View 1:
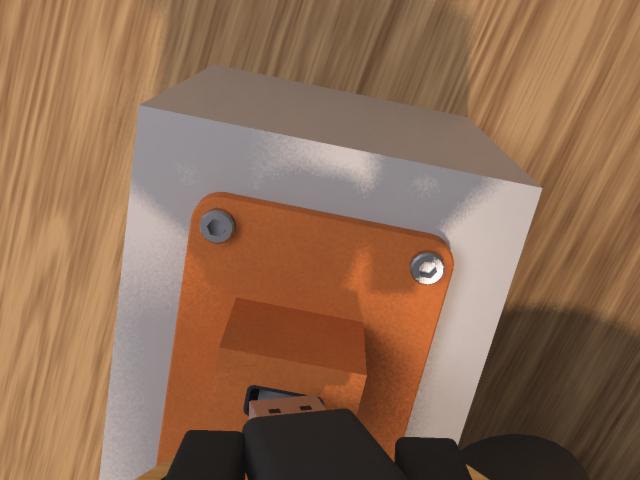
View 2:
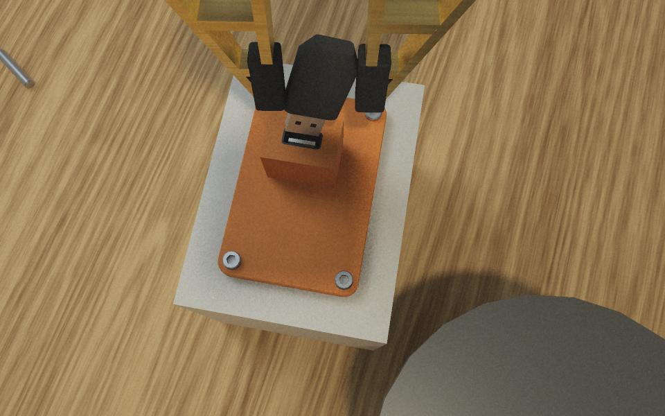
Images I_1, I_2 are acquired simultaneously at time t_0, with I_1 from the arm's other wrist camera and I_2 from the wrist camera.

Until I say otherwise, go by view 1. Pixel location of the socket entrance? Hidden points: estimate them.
(283, 406)

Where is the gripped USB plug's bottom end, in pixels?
(282, 409)

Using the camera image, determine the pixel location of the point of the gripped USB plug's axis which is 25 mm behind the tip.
(321, 477)

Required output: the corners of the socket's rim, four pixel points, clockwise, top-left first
(251, 387), (321, 400), (315, 425), (246, 412)

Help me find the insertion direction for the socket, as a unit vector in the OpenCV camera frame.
[0.03, -0.34, 0.94]

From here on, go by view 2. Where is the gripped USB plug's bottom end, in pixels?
(302, 128)

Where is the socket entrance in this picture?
(302, 138)

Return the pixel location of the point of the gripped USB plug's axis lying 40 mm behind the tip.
(334, 45)

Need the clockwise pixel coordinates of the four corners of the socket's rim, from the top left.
(286, 128), (321, 134), (318, 148), (282, 142)

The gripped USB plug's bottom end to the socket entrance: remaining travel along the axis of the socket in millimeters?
4 mm

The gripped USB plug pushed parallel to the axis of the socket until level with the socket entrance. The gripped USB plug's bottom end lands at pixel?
(302, 133)

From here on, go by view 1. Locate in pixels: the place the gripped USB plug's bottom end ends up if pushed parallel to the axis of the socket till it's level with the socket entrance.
(284, 397)

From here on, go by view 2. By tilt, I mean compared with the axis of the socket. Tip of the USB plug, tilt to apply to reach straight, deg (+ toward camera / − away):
-10°

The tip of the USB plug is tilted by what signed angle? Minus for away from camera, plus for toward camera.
+10°

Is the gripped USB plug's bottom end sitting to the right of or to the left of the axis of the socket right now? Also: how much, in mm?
0 mm

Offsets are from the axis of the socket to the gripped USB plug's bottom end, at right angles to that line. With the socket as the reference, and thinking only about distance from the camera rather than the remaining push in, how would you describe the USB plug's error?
Further from the camera than the target

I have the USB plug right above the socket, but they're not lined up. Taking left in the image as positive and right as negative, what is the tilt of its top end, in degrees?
-19°

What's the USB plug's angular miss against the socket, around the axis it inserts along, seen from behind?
9 degrees counterclockwise

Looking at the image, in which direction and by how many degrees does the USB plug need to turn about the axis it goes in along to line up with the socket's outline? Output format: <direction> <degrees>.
clockwise 9

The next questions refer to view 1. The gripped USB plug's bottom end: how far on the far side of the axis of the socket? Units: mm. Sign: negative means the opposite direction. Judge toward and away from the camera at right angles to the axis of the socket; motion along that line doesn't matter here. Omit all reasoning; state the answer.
-2
